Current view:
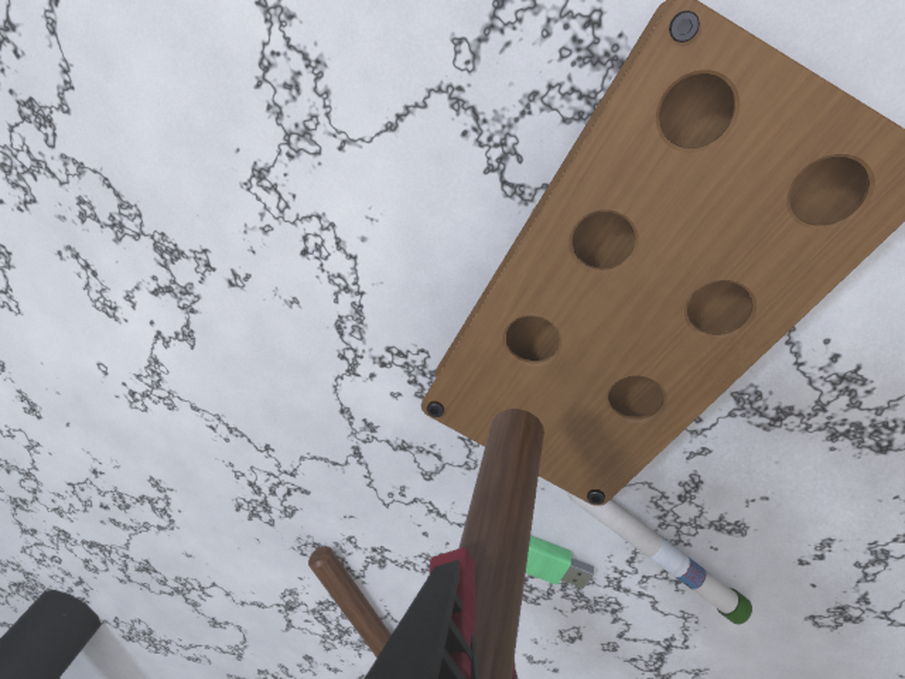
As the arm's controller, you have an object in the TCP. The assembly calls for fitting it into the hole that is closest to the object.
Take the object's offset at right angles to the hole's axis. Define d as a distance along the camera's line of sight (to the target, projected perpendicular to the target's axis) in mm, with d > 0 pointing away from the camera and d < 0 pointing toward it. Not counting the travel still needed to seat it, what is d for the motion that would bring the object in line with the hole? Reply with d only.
-1
